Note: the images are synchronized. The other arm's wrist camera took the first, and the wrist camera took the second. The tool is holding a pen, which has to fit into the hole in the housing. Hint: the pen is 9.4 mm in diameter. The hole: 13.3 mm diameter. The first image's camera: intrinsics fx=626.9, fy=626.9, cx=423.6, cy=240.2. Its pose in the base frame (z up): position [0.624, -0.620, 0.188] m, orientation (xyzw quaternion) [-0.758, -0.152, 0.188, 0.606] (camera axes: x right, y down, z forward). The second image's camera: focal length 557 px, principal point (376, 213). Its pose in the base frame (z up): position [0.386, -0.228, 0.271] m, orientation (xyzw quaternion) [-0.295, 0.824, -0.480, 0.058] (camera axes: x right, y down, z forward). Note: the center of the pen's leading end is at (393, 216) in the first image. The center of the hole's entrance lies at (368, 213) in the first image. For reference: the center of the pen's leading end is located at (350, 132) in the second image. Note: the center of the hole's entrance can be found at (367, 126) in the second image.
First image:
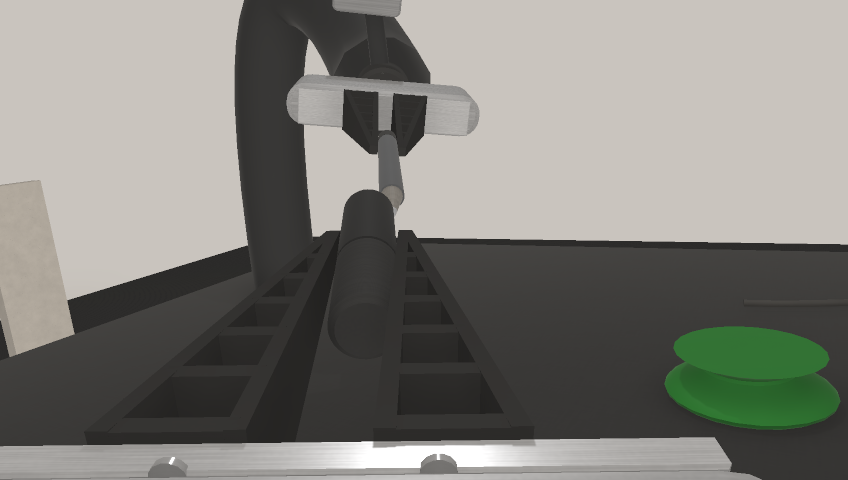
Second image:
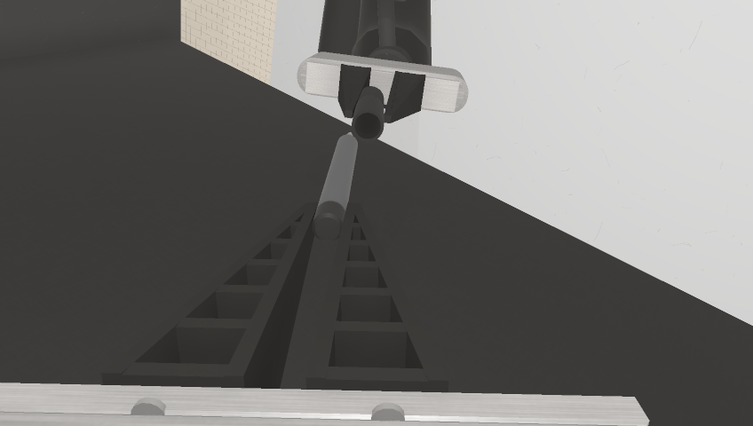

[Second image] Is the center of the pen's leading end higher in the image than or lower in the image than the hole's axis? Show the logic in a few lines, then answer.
Leading end at (350, 132), hole at (367, 126)
Gap along the axis ≈ 5.2 mm
Pushed straight in, it lands at (350, 130)
Its miss has a component of 4.5 px down in the image
Scale that way ≈ 1.97 px/mm
Offset = 4.5 / 1.97 = 2.3 mm
Answer: Lower
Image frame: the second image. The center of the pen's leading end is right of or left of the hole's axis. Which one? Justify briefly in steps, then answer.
Leading end at (350, 132), hole at (367, 126)
Gap along the axis ≈ 5.2 mm
Pushed straight in, it lands at (350, 130)
Its miss has a component of 16.8 px left
Scale that way ≈ 2.0 px/mm
Offset = 16.8 / 2.0 = 8.4 mm
Answer: Left
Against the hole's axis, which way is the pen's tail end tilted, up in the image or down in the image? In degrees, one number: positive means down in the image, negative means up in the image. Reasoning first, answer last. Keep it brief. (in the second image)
Leading end at (350, 132)
50 mm back along its center line: (343, 161)
If it were straight, that would be at (343, 161)
The difference has a component of 0.0 px down in the image
At about 2.36 px/mm, that's 0.0 / 2.36 = 0.0 mm
Its tail end leans asin(0.0 / 50) = 0° that way
Answer: 0
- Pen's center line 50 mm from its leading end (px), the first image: (390, 175)
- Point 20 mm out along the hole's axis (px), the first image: (369, 194)
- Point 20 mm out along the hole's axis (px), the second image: (366, 135)
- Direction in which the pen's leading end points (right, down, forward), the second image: [0.01, -0.37, 0.93]
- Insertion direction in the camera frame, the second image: [0.01, -0.37, 0.93]
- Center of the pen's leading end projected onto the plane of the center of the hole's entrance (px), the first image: (393, 221)
